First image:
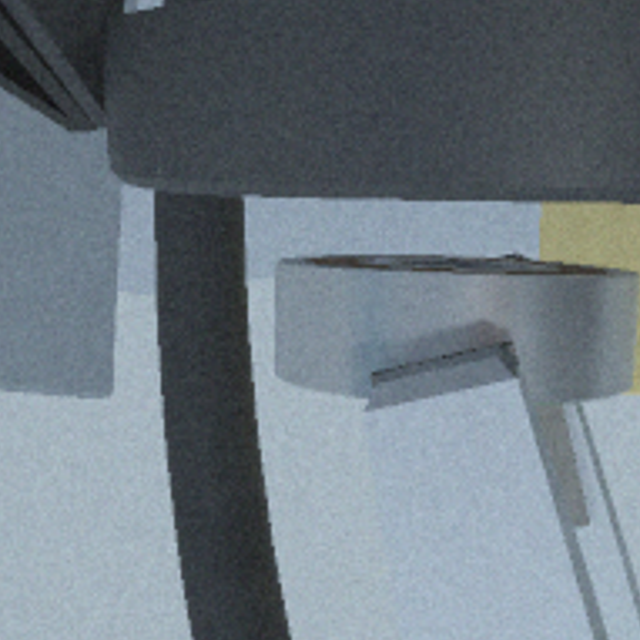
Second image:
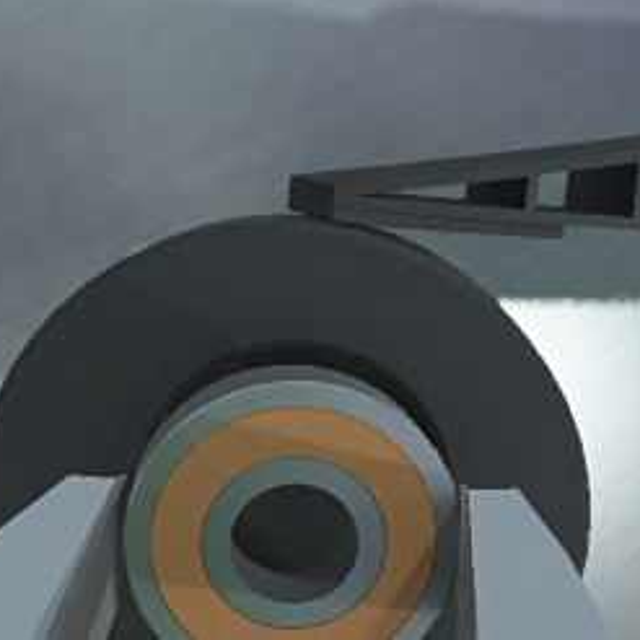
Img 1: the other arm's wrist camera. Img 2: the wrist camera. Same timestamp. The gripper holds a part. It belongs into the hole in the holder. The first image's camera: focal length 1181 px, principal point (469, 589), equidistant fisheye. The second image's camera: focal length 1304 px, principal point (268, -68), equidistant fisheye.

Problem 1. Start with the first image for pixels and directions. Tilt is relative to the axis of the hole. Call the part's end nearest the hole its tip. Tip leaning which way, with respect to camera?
Away from the camera.

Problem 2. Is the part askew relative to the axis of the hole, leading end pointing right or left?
Right

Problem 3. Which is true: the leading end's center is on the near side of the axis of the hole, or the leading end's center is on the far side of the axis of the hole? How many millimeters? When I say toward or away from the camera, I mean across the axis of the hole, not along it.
0 mm
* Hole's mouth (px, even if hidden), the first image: (458, 162)
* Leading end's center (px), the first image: (458, 263)
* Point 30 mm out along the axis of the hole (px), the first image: (457, 433)
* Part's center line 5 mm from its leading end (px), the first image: (456, 309)
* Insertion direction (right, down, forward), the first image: [0.01, -0.91, -0.42]
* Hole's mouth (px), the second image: (293, 493)
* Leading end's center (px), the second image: (288, 516)
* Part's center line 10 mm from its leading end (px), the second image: (293, 539)
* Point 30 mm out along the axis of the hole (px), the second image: (278, 566)
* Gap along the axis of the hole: 11 mm
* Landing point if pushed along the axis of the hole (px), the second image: (292, 493)
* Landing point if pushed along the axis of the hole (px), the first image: (458, 162)
